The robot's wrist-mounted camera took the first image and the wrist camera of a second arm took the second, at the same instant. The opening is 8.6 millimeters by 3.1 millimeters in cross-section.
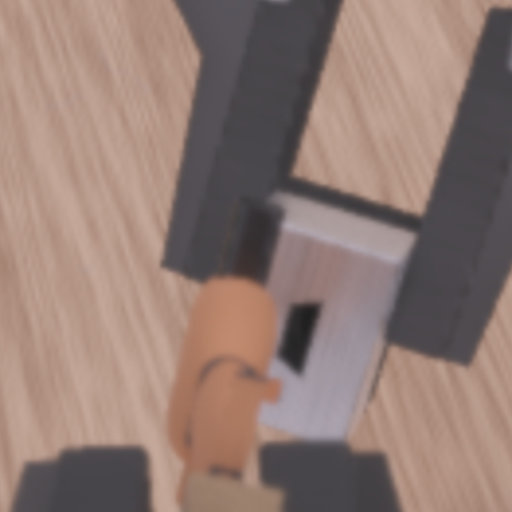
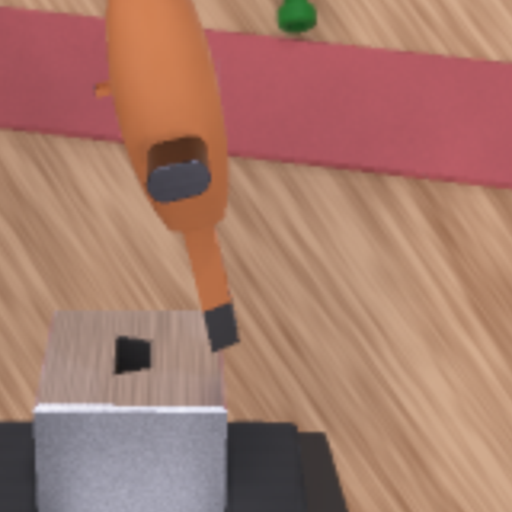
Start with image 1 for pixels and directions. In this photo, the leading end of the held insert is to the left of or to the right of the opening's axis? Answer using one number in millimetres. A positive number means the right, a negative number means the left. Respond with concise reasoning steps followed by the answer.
Tip at (224, 299), opening at (297, 335)
Gap along the axis ≈ 3.0 mm
Pushed straight in, it lands at (230, 293)
Its miss has a component of 68.3 px to the left
Scale that way ≈ 9.05 px/mm
Offset = 68.3 / 9.05 = 7.5 mm
Final answer: -7.5

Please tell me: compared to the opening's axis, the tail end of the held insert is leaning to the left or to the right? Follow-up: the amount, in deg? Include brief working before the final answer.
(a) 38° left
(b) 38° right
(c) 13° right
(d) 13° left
Tip at (224, 299)
50 mm back along its center line: (216, 491)
If it were straight, that would be at (80, 447)
The difference has a component of 132.4 px to the right
At about 11.86 px/mm, that's 132.4 / 11.86 = 11.2 mm
Its tail end leans asin(11.2 / 50) = 13° that way, so its tip points to the left
Final answer: c

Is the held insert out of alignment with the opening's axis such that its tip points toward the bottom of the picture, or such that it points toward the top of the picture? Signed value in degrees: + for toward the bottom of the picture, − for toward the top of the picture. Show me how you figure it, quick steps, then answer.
Tip at (224, 299)
50 mm back along its center line: (216, 491)
If it were straight, that would be at (80, 447)
The difference has a component of 37.6 px toward the bottom of the picture
At about 11.66 px/mm, that's 37.6 / 11.66 = 3.2 mm
Its tail end leans asin(3.2 / 50) = 4° that way, so its tip points toward the top of the picture
Final answer: -4

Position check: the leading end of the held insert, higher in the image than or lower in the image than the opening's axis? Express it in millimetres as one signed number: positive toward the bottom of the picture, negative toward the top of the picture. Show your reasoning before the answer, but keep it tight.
Tip at (224, 299), opening at (297, 335)
Gap along the axis ≈ 3.0 mm
Pushed straight in, it lands at (230, 293)
Its miss has a component of 37.6 px toward the top of the picture
Scale that way ≈ 9.07 px/mm
Offset = 37.6 / 9.07 = 4.1 mm
Final answer: -4.1
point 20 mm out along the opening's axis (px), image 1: (257, 388)
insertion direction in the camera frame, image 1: [0.26, -0.36, 0.90]
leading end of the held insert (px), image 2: (224, 334)
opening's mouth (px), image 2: (133, 354)
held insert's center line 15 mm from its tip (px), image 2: (187, 176)
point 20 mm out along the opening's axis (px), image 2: (131, 142)
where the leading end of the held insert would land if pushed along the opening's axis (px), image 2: (224, 364)
